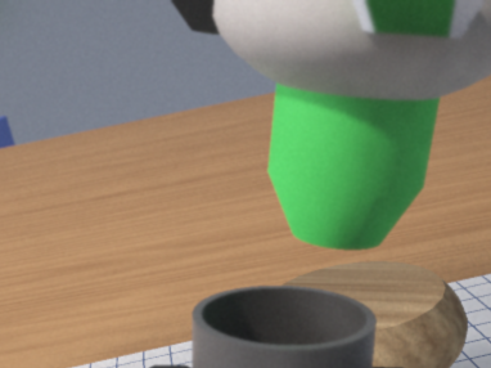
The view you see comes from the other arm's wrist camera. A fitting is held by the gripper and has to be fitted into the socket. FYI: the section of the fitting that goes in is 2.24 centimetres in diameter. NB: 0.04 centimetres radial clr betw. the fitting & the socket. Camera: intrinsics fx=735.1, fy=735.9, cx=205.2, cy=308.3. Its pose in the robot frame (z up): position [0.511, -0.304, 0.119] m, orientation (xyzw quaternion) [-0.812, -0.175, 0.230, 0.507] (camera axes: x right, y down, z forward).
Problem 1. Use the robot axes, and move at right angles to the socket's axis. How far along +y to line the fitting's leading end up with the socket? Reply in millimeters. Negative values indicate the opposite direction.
-13

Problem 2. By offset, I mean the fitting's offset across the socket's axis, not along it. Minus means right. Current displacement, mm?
-7 mm

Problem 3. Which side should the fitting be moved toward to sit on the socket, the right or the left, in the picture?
left

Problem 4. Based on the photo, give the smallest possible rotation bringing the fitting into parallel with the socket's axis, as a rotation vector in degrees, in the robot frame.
[-1, -5, 1]

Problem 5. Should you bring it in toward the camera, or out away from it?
In toward the camera

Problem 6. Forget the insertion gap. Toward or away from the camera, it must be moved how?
Toward the camera

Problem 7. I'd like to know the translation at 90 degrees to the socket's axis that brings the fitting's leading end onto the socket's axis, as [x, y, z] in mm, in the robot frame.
[-1.9, -12.9, 2.2]

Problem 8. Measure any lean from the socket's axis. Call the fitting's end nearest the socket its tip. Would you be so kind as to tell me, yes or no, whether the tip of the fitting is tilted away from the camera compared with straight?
Yes

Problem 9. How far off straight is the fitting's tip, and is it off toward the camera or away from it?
2°, away from the camera

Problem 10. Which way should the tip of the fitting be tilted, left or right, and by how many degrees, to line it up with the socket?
Right, 4 degrees

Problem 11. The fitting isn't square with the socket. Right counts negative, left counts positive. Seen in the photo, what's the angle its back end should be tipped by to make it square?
4°

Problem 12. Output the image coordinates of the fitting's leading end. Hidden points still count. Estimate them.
(336, 235)

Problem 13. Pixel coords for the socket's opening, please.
(283, 313)

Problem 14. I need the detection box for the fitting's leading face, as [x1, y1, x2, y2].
[292, 222, 381, 250]

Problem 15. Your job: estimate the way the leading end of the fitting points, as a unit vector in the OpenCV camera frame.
[-0.06, 0.92, 0.39]

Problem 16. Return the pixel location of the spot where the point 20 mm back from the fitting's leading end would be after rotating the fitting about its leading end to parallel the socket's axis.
(345, 97)

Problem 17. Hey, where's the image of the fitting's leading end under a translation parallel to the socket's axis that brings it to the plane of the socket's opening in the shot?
(333, 291)

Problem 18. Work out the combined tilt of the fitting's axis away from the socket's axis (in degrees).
5
